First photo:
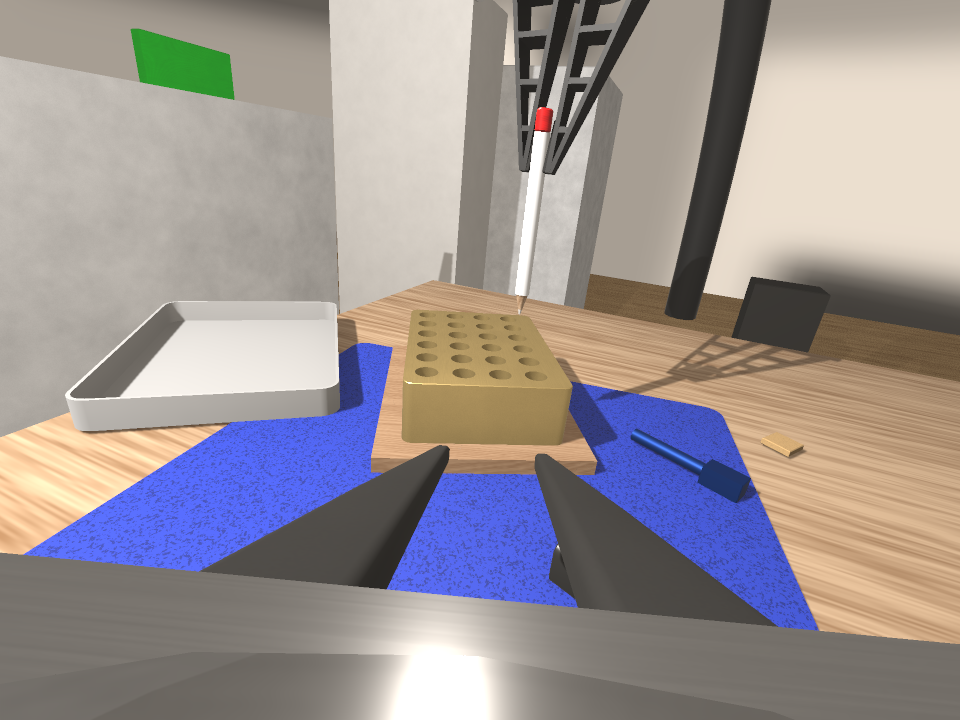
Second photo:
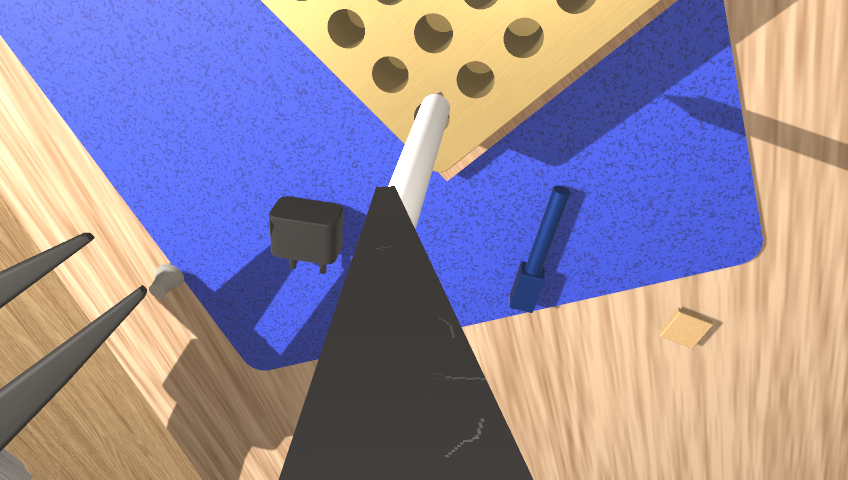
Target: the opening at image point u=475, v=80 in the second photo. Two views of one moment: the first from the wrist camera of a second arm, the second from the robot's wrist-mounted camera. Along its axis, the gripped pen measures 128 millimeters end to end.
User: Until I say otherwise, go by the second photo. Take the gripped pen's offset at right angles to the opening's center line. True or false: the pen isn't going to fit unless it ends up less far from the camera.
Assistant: False
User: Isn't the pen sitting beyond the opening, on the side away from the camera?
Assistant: No
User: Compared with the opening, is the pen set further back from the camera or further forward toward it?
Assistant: Further forward
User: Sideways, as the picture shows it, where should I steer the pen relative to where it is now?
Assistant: Further right
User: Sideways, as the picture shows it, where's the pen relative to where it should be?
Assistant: Too far left
